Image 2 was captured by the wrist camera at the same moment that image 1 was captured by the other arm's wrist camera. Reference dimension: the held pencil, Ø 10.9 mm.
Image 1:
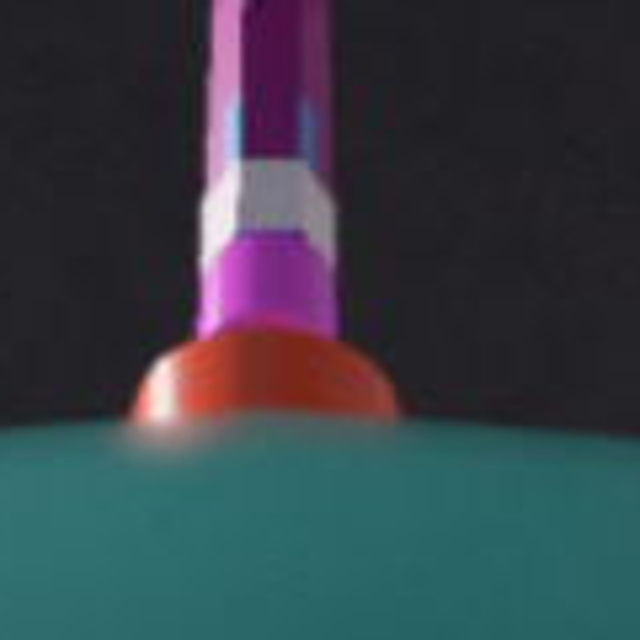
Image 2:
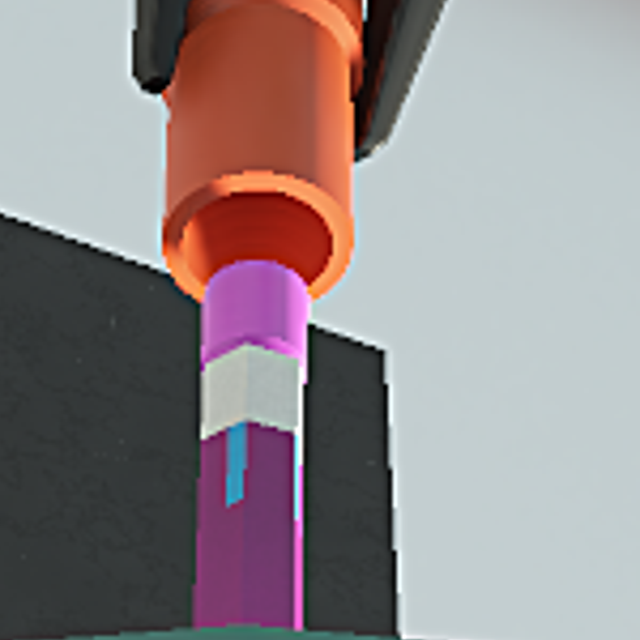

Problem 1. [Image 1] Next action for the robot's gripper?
It's lined up and straight, so slide it straight in.
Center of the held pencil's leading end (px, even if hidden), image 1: (267, 370)
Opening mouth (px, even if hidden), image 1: (266, 422)
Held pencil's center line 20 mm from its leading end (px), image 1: (269, 205)
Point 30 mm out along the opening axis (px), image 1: (266, 173)
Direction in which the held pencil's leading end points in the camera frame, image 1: [-0.01, 0.80, -0.60]
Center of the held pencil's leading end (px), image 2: (256, 291)
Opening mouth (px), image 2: (257, 248)
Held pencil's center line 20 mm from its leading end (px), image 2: (252, 451)
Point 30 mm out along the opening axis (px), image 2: (254, 488)
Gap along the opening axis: 6 mm
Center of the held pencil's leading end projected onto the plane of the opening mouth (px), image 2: (256, 248)
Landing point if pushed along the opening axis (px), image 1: (267, 422)
